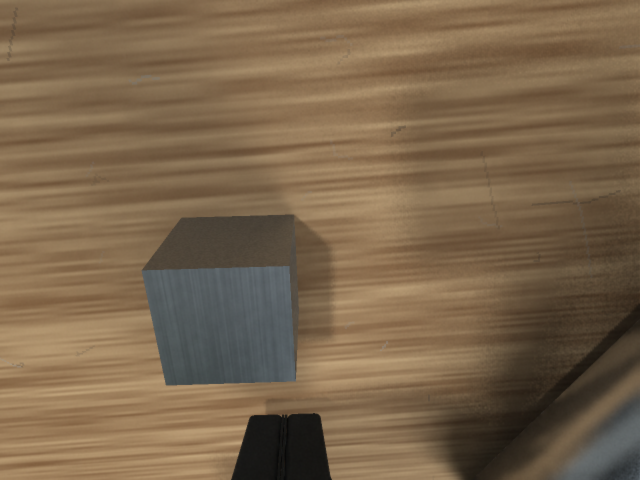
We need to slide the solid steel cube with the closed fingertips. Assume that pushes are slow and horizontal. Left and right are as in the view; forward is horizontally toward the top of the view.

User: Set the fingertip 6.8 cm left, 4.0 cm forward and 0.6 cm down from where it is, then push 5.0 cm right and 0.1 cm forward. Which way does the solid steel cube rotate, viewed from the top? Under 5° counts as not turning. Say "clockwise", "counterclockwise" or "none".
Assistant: counterclockwise
